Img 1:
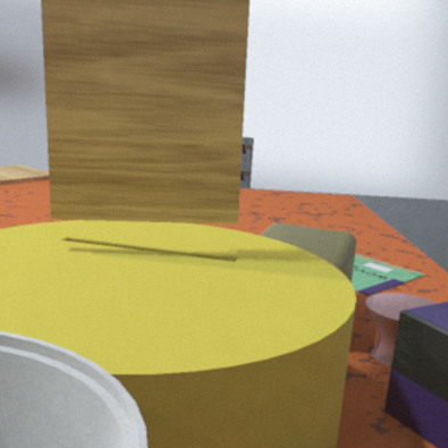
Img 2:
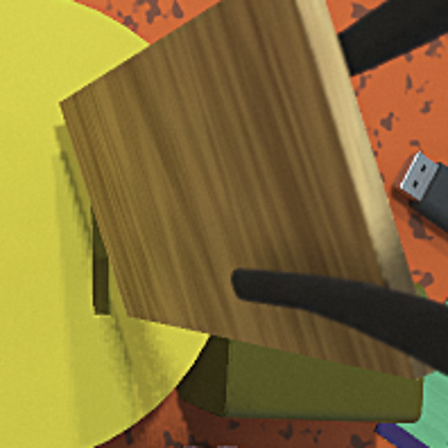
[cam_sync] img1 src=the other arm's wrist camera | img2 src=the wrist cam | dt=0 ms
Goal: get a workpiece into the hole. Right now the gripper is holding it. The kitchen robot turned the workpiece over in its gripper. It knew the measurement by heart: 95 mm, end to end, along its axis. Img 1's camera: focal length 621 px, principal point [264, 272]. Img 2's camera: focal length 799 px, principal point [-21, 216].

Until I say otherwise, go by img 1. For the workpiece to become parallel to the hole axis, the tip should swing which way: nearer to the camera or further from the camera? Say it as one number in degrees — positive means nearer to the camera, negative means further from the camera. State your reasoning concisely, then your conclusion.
If it were straight, the workpiece would be seen about 76° from end-on
It's seen about 75° from end-on
Its back end leans 76 - 75 = 1° nearer to the camera, so its tip points further from the camera
Final answer: +1
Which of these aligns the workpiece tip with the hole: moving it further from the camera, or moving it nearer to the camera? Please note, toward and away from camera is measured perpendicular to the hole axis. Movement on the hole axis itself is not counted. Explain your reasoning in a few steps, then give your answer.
Img 1: tip at [146, 220], hole at [149, 248]
Img 2: tip at [100, 207], hole at [100, 207]
Let g be the gap along the axis, d the offset away from img 1's camera, and s the offset to the right in img 1
s ≈ -0.9 mm
In img 1 it looks 8.3 mm out along the axis: 0.96 g + 0.28 d = 8.3
In img 2 it looks -0.1 mm out along the axis: 0.35 g + 0.91 d + 0.21 s = -0.1
Solving: g = 9.7 mm, d = -3.6 mm
Final answer: Further
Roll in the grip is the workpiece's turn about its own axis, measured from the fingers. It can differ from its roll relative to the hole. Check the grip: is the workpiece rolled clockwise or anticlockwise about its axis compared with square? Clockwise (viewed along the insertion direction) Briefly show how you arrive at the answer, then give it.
Across its tip, its midline runs from [52, 217] to [237, 222]
Square in the fingers, that would run from [61, 211] to [236, 229]
So it's rolled about 18° anticlockwise
Final answer: Anticlockwise
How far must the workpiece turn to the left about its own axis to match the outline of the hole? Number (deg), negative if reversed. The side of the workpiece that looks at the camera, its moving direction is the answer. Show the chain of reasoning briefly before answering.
Across its tip, its midline runs from [52, 217] to [237, 222]
Matched to the hole, that would run from [61, 211] to [236, 229]
So it's rolled about 17° to the right
Final answer: +17
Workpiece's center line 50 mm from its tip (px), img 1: [147, 39]
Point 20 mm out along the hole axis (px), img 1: [151, 183]
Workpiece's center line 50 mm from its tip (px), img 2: [194, 192]
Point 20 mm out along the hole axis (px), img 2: [131, 204]
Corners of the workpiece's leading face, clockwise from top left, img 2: [58, 103], [73, 98], [141, 311], [127, 316]
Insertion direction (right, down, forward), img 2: [-0.20, 0.03, 0.98]
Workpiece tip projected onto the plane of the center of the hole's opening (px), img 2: [86, 209]
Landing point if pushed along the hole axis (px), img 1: [146, 252]
